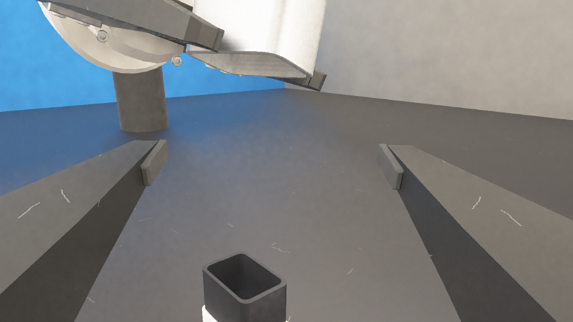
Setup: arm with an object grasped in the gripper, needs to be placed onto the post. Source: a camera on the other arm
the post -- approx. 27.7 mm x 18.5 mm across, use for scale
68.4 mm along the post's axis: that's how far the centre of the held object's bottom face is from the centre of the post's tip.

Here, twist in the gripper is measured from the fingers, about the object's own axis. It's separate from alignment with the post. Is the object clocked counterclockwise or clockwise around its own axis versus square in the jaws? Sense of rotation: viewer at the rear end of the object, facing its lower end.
counterclockwise
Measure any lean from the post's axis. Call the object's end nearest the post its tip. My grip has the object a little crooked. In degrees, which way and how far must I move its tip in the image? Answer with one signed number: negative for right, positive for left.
-11°
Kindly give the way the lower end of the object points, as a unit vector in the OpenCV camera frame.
[-0.18, 0.98, 0.07]
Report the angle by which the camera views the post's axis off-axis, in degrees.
56°
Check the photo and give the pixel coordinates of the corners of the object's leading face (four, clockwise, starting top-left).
(177, 51), (274, 52), (318, 79), (231, 75)
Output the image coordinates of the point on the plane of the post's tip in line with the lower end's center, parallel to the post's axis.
(252, 276)
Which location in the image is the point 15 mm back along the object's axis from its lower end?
(258, 11)
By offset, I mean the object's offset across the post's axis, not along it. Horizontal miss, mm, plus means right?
3.2 mm
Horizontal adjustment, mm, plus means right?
-3.2 mm
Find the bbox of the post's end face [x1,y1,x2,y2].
[199, 249, 290, 306]
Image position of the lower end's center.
(249, 65)
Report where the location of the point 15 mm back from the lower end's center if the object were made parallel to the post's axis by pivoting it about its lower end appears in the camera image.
(248, 6)
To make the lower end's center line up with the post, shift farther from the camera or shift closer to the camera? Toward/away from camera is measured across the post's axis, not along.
farther
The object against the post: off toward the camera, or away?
toward the camera
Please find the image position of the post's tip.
(243, 274)
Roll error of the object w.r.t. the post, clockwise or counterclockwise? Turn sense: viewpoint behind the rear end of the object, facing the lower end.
counterclockwise
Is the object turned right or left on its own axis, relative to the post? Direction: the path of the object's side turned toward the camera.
right
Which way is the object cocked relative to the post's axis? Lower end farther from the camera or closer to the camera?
closer
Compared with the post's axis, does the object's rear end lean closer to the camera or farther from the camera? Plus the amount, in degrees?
farther, 15°
